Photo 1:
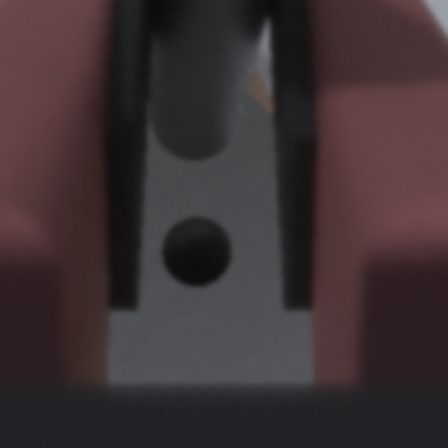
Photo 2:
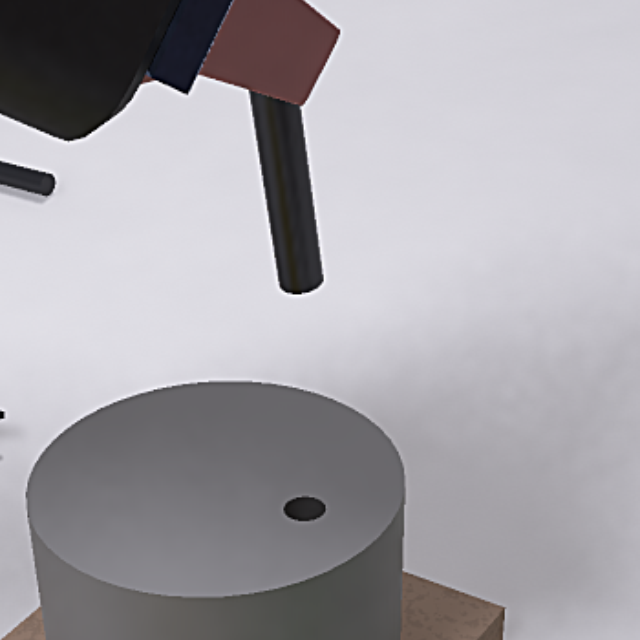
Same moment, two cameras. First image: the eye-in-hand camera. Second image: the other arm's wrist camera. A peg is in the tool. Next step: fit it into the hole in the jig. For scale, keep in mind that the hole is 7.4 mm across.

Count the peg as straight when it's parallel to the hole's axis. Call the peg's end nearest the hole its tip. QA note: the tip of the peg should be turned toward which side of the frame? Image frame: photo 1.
Right
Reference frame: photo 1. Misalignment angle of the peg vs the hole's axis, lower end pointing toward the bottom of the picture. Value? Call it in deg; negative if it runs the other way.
-8
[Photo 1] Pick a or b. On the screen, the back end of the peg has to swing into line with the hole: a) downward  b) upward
b
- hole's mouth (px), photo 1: [196, 251]
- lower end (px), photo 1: [194, 116]
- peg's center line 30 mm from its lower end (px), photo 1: [205, 38]
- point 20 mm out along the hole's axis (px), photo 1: [195, 198]
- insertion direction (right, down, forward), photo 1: [0.00, 0.47, 0.88]
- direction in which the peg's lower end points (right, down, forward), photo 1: [-0.03, 0.33, 0.94]
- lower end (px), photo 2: [301, 281]
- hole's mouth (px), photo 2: [304, 508]
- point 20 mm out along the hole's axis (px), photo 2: [303, 411]
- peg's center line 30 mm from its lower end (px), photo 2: [276, 109]
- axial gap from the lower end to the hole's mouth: 4.42 cm
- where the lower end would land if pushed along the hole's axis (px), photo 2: [305, 509]
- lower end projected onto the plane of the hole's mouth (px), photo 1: [198, 251]
